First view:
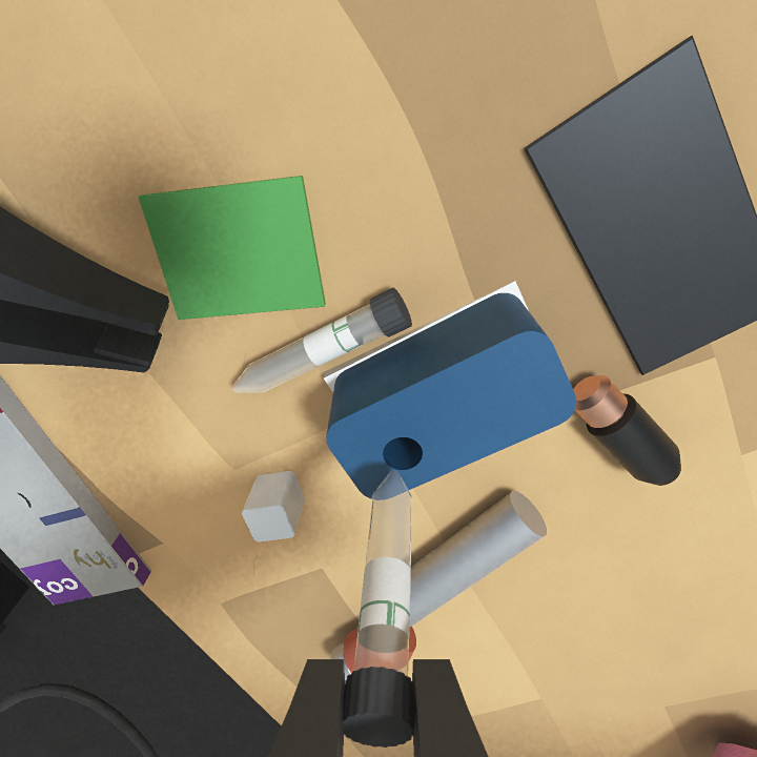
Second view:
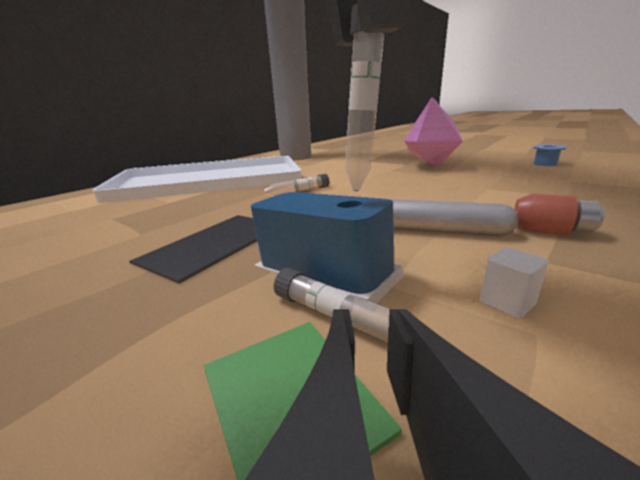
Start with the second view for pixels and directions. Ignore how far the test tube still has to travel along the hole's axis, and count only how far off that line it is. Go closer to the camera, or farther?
Farther.
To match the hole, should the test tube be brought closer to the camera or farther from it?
Farther
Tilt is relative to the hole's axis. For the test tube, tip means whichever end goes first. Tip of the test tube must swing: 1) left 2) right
2
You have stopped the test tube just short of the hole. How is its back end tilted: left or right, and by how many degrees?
Right, 8°
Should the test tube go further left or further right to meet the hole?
left
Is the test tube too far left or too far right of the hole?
right
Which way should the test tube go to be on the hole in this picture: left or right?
left
